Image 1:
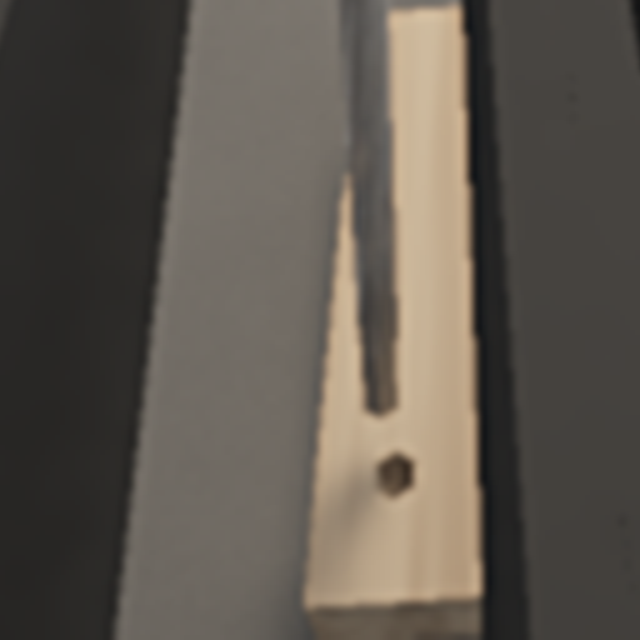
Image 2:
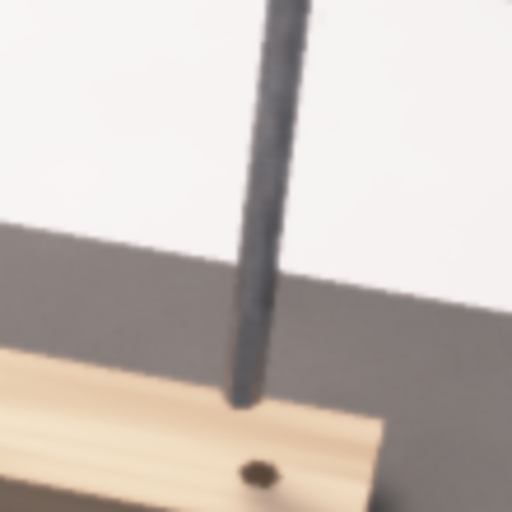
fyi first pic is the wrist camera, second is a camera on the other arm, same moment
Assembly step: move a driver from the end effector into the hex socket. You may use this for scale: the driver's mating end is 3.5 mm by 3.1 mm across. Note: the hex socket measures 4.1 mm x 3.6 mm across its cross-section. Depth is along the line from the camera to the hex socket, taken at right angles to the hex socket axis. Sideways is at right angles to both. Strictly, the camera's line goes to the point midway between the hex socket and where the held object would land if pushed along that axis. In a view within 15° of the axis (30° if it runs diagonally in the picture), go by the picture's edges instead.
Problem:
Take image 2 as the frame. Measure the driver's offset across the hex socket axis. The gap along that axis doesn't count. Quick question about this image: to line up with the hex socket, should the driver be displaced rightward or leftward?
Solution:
It should be displaced rightward.
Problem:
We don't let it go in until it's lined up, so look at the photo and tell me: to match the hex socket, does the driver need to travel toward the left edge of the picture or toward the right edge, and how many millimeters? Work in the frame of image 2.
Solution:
Toward the right edge, 2.5 mm
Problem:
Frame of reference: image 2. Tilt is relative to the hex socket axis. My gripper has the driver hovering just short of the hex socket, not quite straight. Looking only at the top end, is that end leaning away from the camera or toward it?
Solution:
Away from the camera.
